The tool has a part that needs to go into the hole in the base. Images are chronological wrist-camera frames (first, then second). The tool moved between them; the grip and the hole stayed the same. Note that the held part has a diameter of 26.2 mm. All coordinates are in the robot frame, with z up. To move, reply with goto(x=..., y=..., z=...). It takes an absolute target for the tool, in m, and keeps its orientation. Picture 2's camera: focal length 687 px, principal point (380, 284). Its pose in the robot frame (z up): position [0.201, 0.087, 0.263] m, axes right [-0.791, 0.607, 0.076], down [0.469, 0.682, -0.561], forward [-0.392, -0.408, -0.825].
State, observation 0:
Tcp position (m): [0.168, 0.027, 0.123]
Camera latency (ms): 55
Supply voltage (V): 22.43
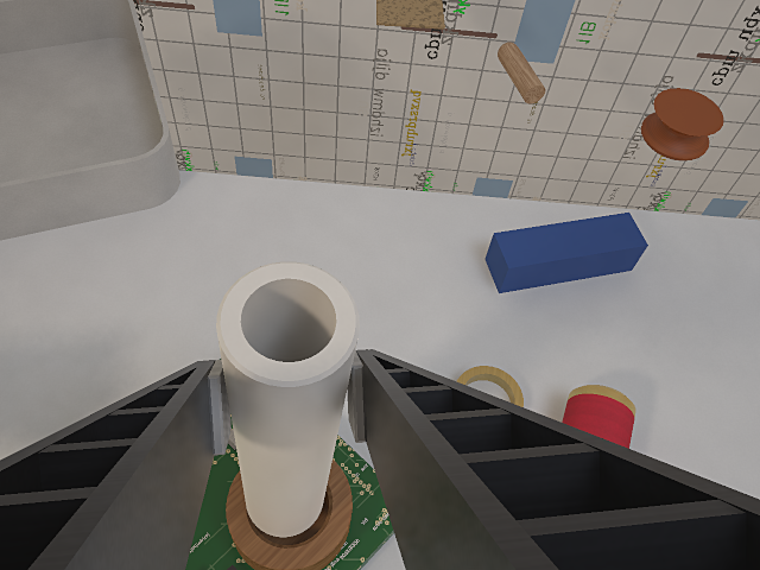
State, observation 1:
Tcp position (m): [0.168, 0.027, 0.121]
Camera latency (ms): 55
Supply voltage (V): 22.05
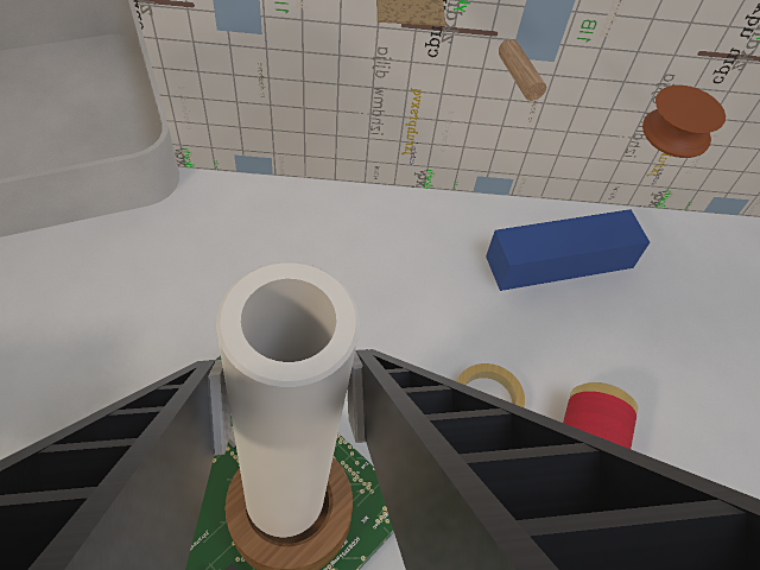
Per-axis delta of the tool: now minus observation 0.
[0.000, 0.000, -0.002]
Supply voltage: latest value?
22.05 V
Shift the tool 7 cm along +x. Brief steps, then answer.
Now at [0.168, 0.027, 0.121]
Move by [0.070, 0.000, 0.000]
x: 0.168 + 0.070 = 0.238
y: 0.027 + 0.000 = 0.027
z: 0.121 + 0.000 = 0.121
So: goto(x=0.238, y=0.027, z=0.121)
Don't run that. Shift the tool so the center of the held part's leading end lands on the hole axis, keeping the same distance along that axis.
goto(x=0.167, y=0.029, z=0.121)
